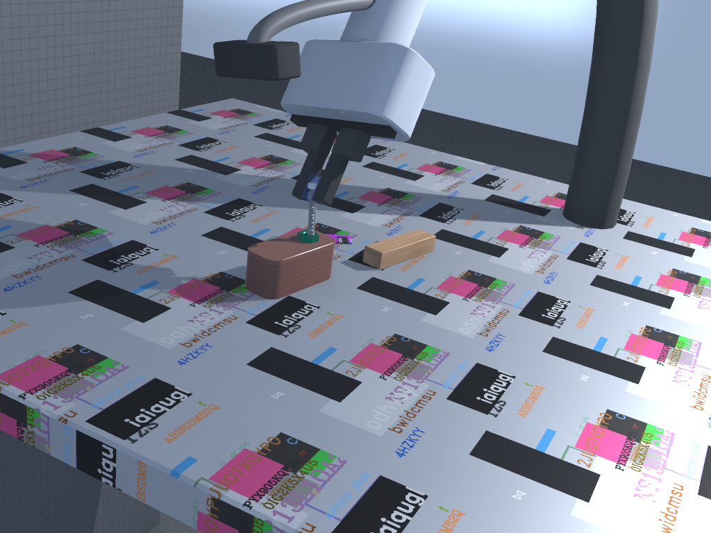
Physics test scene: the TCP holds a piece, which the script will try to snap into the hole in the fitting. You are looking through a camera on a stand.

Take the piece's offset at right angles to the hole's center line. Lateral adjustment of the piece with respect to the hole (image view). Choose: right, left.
Left
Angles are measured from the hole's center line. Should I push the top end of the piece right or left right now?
Right
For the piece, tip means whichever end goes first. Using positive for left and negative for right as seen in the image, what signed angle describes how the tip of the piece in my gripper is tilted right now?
-3°
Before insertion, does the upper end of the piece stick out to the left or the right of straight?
left
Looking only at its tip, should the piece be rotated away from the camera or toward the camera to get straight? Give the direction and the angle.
Away from the camera, 10°
